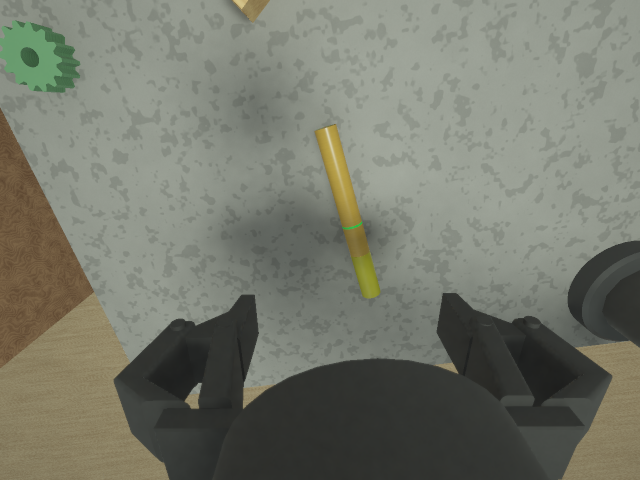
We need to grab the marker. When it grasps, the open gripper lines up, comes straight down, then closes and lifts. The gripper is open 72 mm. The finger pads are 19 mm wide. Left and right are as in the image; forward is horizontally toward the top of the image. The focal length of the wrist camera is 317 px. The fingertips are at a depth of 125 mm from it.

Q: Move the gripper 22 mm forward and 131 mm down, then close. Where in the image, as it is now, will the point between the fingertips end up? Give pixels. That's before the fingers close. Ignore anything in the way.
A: [335, 184]

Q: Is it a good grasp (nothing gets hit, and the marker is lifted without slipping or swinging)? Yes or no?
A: Yes
